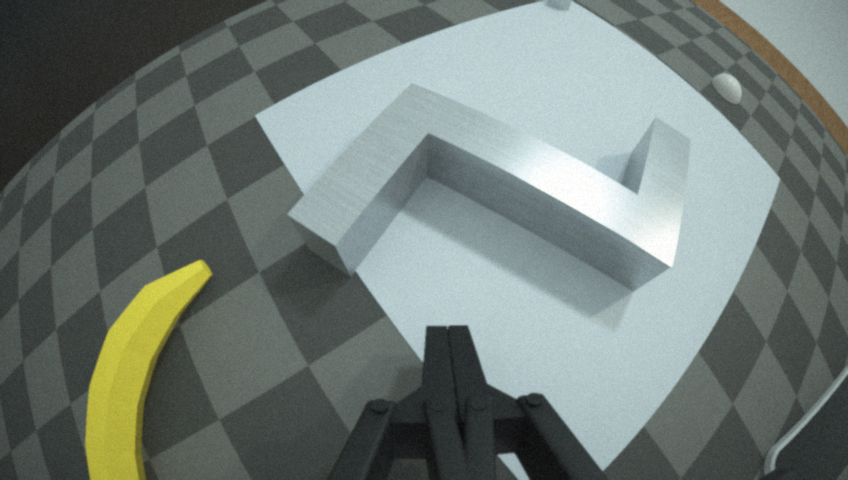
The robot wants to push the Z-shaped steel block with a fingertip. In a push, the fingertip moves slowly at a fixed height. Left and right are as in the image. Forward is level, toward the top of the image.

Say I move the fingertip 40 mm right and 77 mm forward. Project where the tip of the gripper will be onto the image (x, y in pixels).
(527, 173)

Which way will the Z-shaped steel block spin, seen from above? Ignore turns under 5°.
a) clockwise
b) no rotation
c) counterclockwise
b
